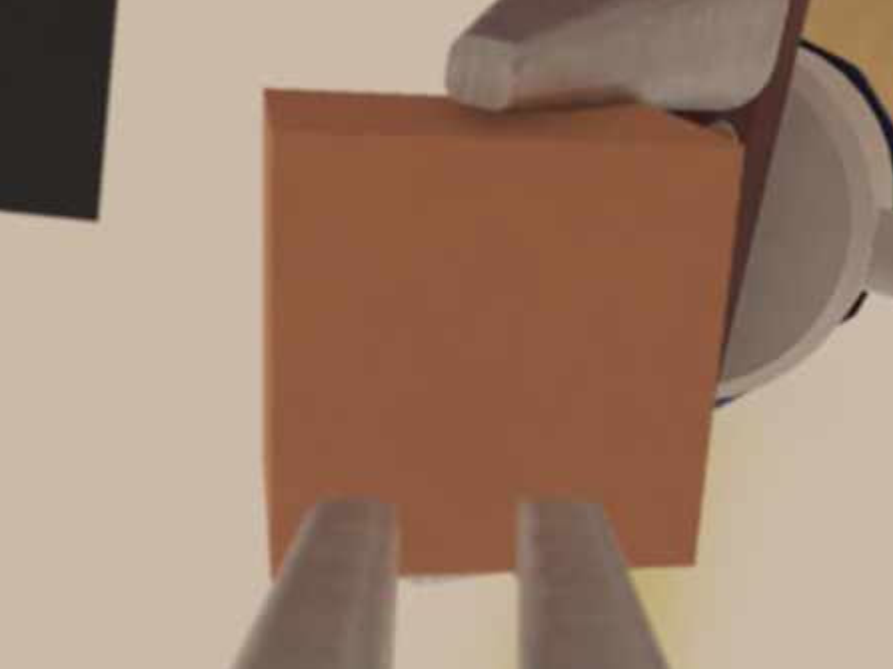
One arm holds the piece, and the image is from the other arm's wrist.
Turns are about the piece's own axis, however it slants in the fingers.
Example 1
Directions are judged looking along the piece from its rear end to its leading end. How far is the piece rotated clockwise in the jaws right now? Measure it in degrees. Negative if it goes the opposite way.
7

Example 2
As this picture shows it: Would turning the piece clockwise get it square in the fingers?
Yes

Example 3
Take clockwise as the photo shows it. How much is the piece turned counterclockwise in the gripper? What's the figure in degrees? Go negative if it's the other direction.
7

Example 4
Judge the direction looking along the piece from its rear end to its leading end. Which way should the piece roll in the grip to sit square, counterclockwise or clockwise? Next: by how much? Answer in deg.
7° counterclockwise
